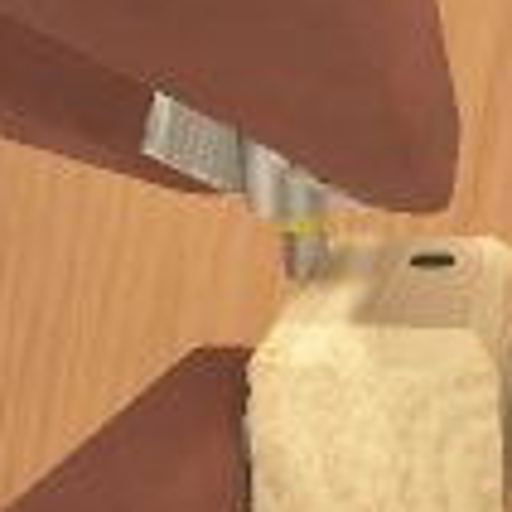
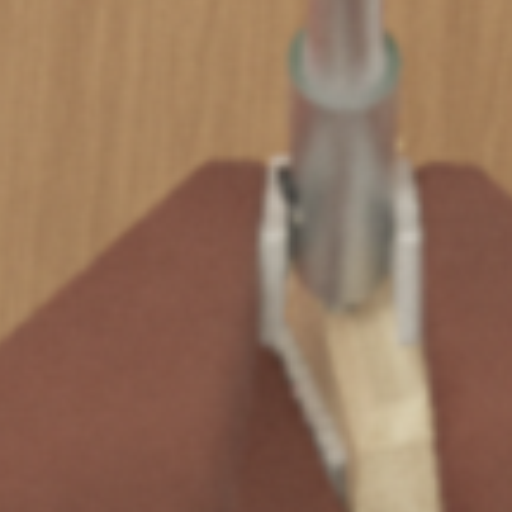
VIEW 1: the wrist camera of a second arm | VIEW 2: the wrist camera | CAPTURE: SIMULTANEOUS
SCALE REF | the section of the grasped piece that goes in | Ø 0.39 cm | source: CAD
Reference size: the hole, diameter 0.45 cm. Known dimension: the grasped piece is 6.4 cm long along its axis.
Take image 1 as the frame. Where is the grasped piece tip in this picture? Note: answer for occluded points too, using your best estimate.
[306, 271]
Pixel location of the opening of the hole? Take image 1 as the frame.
[433, 260]
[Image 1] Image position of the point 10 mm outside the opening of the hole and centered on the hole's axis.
[429, 152]
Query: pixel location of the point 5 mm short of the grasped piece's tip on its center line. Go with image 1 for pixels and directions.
[301, 219]
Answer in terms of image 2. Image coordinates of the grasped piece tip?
[340, 297]
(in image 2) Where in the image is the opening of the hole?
[429, 238]
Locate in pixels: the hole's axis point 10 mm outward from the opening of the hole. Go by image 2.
[433, 167]
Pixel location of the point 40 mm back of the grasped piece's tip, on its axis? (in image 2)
[344, 27]
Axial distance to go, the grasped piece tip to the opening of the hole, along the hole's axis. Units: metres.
0.0004 m
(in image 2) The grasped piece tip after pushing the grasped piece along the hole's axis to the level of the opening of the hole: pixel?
[339, 300]
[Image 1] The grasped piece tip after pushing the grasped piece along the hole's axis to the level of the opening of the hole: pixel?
[306, 276]
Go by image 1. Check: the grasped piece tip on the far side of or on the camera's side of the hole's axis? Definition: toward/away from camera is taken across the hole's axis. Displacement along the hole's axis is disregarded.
camera's side
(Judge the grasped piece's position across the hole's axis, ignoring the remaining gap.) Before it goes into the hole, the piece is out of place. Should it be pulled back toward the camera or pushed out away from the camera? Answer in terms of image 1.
Pushed out
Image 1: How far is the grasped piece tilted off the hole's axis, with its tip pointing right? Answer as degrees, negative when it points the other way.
+3
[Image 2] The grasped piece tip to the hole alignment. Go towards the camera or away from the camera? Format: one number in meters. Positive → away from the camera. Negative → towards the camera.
+0.0081
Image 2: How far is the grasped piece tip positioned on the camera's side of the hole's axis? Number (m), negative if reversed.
+0.0081
